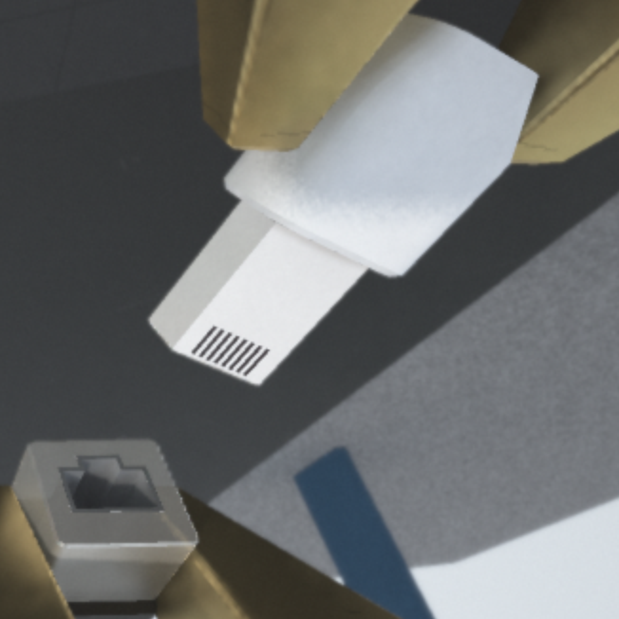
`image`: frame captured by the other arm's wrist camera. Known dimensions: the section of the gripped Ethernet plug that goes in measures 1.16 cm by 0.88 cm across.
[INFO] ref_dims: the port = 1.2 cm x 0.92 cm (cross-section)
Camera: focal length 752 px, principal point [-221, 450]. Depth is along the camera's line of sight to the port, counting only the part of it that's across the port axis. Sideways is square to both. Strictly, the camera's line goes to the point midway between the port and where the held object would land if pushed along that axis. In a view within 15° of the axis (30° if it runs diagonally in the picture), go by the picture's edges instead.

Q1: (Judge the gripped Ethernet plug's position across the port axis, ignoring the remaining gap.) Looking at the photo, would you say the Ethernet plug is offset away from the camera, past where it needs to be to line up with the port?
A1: No

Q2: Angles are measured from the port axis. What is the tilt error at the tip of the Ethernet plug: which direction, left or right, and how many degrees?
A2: Left, 11°

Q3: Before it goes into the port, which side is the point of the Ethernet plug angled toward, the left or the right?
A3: It's angled toward the left.

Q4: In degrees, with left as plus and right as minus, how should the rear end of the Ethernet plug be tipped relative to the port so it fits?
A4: +11°

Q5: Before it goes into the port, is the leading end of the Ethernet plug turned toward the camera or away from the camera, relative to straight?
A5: toward
